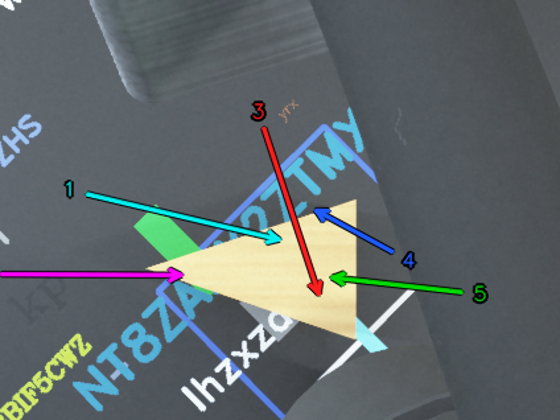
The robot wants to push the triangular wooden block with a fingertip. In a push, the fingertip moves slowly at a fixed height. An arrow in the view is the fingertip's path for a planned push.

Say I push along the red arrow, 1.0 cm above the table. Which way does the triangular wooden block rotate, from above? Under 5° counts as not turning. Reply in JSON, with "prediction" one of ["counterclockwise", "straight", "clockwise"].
{"prediction": "clockwise"}

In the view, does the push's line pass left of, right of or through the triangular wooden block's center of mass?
Right of it

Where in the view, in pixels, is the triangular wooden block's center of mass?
[282, 268]

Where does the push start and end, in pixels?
From [264, 128] to [318, 293]
